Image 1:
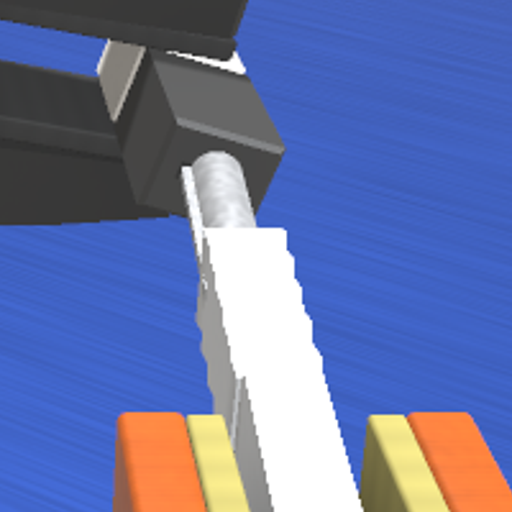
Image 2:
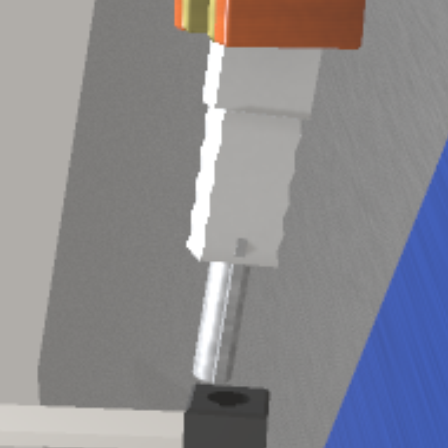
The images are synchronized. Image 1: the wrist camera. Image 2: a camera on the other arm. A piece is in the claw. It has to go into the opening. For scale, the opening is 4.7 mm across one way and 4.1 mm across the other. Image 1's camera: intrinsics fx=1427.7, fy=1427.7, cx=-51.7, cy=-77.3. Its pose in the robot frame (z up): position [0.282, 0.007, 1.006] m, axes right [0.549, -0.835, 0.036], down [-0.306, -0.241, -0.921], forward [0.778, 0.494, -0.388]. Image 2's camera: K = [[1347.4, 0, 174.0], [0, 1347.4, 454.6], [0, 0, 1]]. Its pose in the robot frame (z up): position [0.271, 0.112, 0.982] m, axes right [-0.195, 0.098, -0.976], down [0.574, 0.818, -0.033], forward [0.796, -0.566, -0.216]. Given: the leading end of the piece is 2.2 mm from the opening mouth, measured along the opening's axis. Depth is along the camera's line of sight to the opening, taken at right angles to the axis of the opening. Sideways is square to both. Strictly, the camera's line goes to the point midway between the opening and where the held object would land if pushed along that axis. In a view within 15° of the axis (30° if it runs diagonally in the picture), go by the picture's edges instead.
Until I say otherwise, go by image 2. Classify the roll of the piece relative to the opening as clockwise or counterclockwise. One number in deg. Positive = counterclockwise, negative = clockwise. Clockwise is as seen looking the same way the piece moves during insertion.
+18.5

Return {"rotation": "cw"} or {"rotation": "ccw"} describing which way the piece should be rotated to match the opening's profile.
{"rotation": "cw"}

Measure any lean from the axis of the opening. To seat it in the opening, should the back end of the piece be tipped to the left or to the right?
left

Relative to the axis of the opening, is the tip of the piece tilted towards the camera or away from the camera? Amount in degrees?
Away, 2.5°

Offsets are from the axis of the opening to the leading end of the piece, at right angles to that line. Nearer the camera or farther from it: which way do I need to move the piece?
Farther from it.

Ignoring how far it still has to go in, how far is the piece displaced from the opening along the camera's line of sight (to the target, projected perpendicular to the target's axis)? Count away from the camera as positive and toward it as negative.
-0.9 mm
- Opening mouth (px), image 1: [212, 179]
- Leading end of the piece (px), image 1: [215, 172]
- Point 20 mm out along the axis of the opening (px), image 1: [282, 353]
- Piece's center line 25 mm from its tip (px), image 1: [277, 438]
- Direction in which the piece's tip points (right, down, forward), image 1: [0.04, -0.41, 0.91]
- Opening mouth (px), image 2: [228, 398]
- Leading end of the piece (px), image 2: [211, 376]
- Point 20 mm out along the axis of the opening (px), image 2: [243, 179]
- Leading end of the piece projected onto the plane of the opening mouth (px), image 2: [210, 399]
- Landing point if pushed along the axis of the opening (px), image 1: [208, 156]
